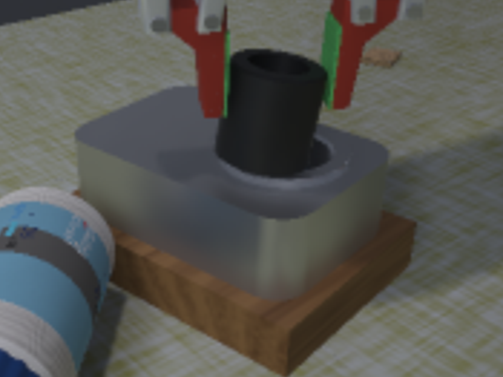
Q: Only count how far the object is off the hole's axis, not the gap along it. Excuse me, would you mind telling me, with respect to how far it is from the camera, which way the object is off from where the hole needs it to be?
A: Too near the camera
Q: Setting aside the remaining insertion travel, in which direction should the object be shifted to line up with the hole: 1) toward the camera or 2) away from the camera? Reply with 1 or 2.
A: 2
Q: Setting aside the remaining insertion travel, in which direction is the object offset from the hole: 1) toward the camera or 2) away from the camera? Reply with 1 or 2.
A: 1
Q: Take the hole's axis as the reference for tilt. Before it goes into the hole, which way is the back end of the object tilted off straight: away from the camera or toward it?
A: The back end is tilted 4° away from the camera.
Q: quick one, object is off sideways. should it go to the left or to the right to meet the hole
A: to the right
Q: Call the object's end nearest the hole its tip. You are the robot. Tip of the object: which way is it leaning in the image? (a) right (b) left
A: b
